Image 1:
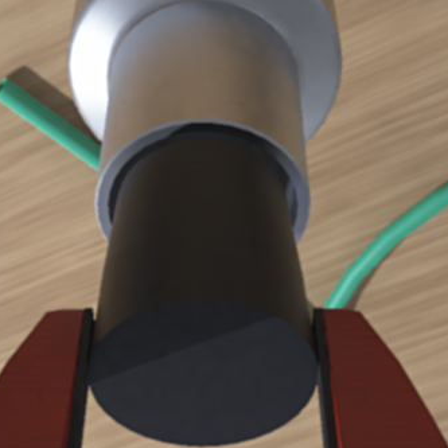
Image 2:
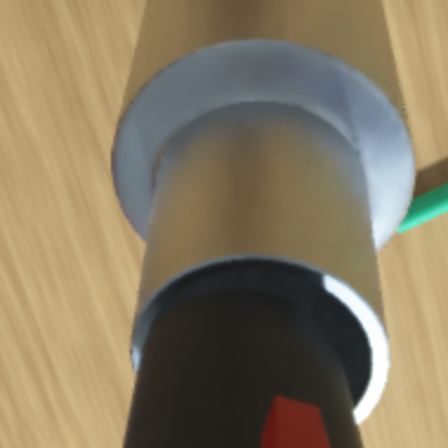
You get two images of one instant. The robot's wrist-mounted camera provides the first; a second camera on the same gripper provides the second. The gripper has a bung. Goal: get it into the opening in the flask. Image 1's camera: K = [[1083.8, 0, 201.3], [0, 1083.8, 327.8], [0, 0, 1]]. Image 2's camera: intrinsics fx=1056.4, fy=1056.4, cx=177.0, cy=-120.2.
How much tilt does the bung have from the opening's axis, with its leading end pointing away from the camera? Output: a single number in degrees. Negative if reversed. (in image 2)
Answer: -0.1

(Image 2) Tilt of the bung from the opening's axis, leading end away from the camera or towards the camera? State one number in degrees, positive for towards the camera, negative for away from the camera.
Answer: 0.1

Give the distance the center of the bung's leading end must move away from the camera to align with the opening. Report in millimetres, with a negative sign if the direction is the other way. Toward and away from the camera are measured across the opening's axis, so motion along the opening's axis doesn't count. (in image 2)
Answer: 0.5

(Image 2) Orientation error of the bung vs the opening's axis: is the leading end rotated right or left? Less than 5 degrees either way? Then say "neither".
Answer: neither

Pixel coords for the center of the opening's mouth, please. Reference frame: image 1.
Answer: [202, 210]

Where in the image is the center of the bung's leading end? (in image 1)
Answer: [202, 206]

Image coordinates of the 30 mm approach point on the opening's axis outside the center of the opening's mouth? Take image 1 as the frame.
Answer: [201, 339]

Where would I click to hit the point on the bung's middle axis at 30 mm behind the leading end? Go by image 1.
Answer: [202, 344]

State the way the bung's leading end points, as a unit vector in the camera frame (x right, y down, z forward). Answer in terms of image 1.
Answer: [0.00, -0.74, 0.67]

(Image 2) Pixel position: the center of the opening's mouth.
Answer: [258, 360]

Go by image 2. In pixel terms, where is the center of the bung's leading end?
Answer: [239, 369]

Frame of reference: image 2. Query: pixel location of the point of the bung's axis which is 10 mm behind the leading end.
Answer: [241, 430]

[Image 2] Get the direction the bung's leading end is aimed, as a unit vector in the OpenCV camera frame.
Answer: [0.03, -0.36, 0.93]

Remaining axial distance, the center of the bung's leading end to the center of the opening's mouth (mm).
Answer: 2.2 mm

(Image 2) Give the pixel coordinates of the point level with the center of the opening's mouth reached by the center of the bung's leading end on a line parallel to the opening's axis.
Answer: [240, 356]

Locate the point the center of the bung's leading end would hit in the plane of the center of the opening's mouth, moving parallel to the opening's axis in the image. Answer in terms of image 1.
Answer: [202, 198]

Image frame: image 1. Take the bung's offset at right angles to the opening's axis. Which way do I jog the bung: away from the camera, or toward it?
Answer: away

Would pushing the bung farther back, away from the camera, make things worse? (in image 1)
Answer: No
